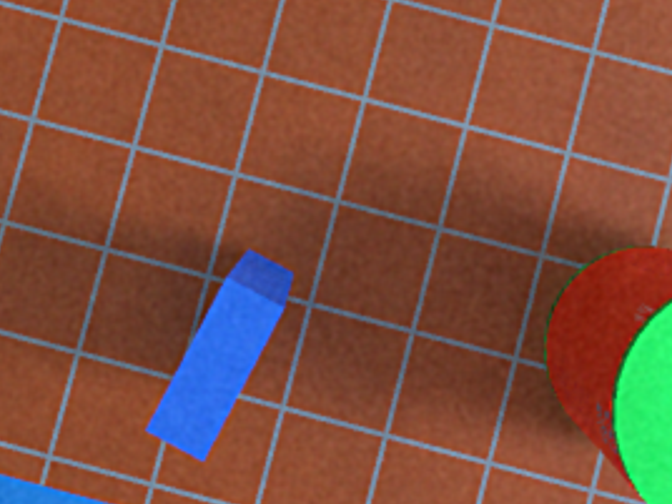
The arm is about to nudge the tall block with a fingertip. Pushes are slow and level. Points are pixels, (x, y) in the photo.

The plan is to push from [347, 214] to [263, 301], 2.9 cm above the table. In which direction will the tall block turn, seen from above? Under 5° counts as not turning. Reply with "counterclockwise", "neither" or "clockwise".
neither
